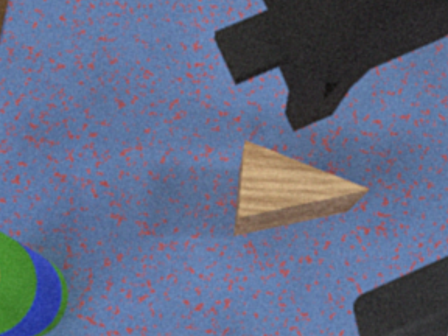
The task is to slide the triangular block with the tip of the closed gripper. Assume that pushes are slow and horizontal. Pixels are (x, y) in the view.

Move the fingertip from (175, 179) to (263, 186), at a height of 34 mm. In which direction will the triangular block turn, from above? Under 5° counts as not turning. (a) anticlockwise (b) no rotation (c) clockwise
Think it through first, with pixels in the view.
In the view, it goes mostly right.
The center of mass is at (278, 194). Projected to the push's height, it's at (281, 188).
The push's line passes through the center of mass.
Pushing right, through the center of mass, slides it with almost no turn.
Answer: b
